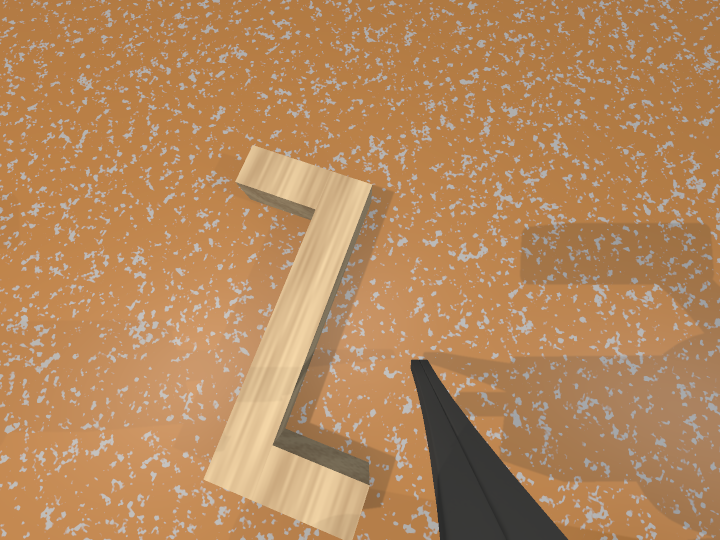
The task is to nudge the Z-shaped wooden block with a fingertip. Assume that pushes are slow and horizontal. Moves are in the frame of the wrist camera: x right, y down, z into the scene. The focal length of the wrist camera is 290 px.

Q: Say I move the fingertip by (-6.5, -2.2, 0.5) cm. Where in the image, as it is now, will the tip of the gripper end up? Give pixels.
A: (282, 314)

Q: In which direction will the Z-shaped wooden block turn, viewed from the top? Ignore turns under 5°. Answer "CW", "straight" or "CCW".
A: straight
